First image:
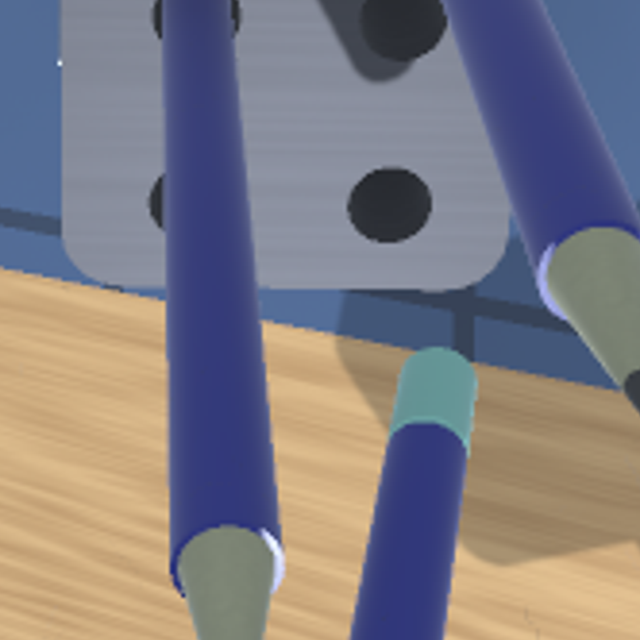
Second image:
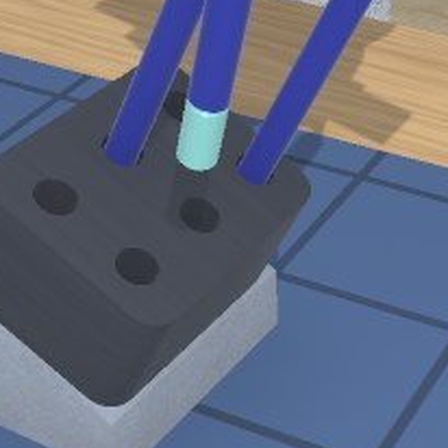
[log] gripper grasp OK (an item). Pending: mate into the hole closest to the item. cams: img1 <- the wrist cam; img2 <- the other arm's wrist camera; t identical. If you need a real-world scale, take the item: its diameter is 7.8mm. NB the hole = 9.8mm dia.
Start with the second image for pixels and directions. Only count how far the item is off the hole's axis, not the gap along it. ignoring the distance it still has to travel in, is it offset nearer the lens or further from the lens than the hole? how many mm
nearer the lens, 1.1 mm
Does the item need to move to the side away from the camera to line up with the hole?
Yes
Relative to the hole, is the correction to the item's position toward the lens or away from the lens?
Away from the lens
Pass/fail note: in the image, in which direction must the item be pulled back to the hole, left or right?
Left
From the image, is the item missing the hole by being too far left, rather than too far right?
No
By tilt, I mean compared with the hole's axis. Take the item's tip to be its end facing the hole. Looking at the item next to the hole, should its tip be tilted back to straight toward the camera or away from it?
Its tip should be tilted back away from the camera.
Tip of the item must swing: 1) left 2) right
1
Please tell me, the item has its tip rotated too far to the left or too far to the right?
Too far to the right.
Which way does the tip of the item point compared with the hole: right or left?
Right
